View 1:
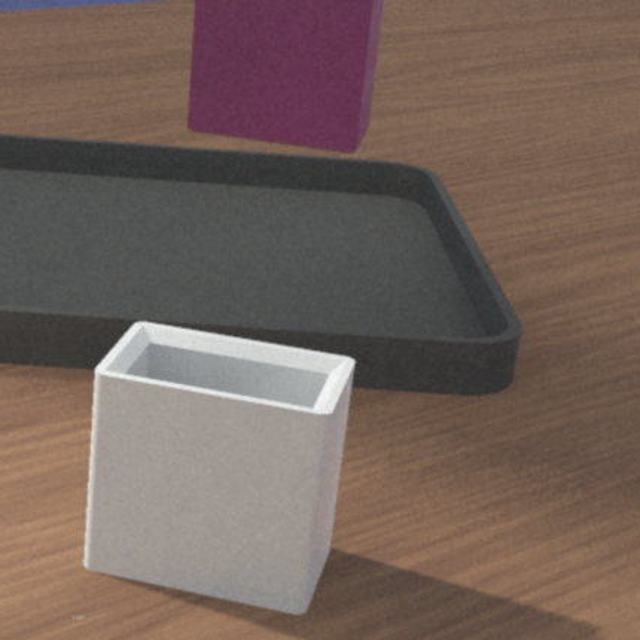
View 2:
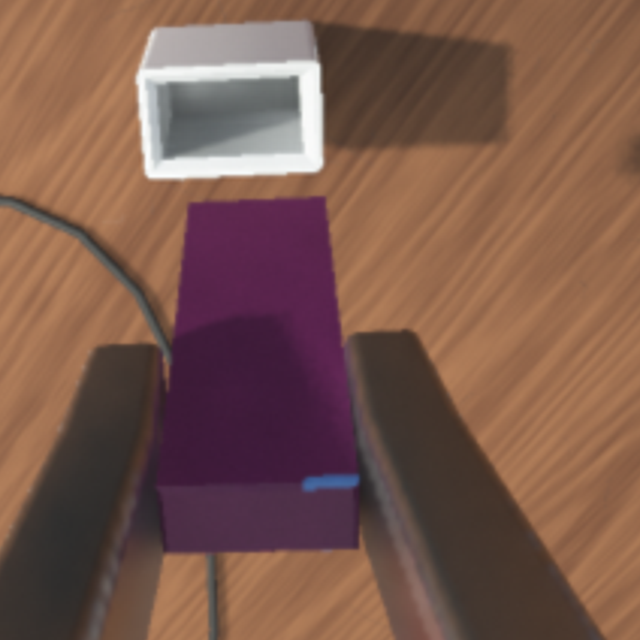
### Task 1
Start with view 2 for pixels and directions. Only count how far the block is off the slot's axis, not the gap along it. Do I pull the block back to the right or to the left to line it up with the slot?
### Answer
left
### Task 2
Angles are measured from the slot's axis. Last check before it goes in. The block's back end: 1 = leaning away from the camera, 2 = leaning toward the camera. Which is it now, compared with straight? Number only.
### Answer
1
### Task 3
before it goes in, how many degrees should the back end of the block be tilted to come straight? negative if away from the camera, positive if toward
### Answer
+4°
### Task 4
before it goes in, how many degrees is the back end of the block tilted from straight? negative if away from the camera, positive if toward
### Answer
-4°
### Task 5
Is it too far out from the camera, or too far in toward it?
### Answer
Too far out from the camera, 5 mm.
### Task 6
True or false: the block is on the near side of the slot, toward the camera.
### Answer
False
